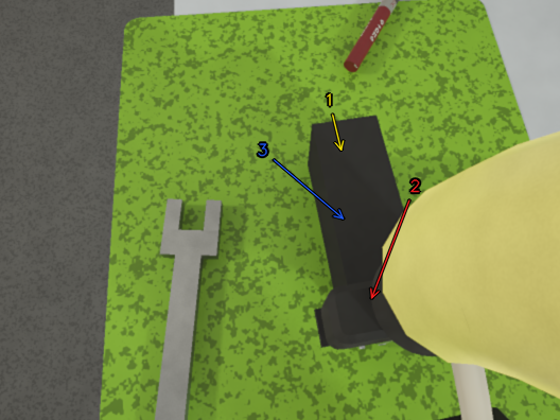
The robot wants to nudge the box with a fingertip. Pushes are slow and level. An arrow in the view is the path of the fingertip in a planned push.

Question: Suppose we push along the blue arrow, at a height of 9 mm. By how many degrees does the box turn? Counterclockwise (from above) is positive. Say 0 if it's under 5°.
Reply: -31
